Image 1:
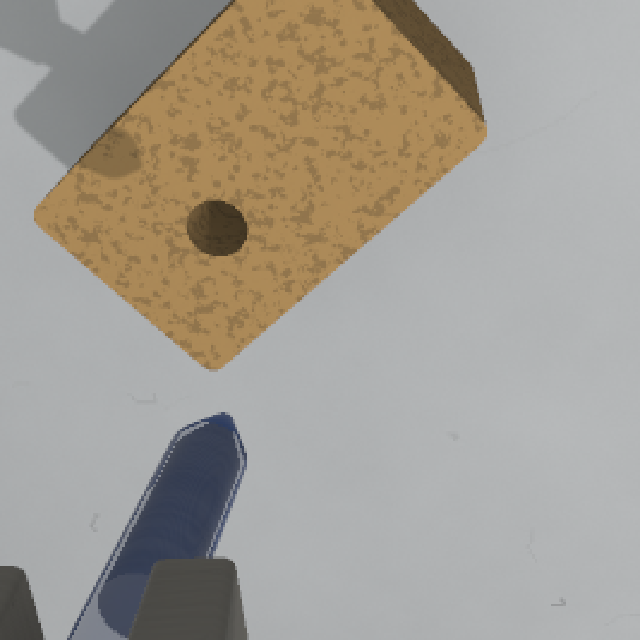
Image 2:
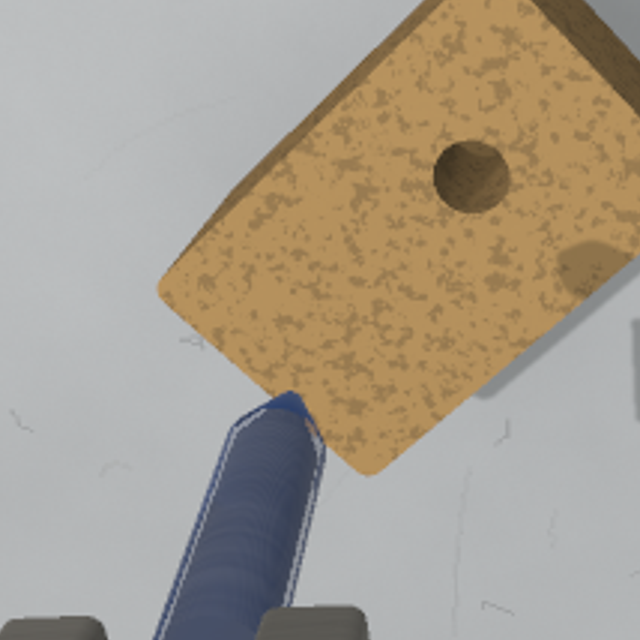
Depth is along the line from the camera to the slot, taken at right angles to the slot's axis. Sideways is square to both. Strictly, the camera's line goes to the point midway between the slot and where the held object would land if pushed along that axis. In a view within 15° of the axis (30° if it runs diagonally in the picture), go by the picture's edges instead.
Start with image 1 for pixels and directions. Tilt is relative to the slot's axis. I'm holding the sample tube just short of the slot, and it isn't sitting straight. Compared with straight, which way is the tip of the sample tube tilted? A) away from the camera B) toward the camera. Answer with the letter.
A
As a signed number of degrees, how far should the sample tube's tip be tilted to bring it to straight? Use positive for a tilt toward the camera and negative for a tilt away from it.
+2°
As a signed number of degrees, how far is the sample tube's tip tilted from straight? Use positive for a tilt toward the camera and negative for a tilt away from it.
-2°
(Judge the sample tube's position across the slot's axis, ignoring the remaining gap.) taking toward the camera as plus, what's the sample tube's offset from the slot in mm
+6.0 mm
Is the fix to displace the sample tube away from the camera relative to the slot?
Yes
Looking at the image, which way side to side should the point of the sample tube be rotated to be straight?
Left
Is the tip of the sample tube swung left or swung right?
It's swung right.
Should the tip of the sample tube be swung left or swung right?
It should be swung left.
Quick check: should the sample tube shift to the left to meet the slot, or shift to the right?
It should shift to the left.
